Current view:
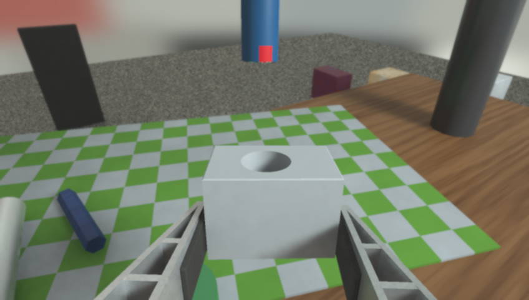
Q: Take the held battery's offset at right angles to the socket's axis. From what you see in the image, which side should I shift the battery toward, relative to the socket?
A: The right

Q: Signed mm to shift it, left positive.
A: -2.5 mm

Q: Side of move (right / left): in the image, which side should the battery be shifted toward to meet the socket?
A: Right

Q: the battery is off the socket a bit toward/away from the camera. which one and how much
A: away, 29.2 mm

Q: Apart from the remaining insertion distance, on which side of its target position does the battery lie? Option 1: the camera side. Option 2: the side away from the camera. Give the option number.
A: 2

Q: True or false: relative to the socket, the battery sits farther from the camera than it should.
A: True
